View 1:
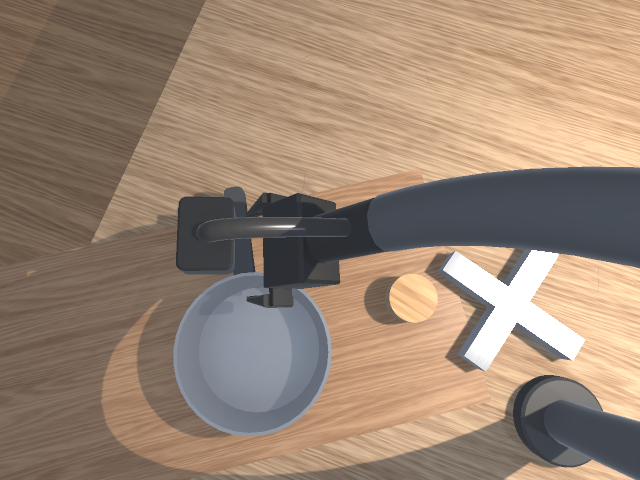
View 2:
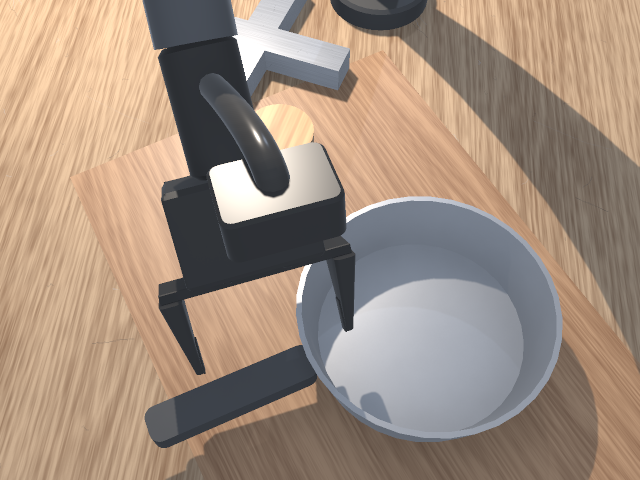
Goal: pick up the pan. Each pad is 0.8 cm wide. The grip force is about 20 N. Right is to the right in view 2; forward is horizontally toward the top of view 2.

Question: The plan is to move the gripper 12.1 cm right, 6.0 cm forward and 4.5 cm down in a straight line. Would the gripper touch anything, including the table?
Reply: Yes.
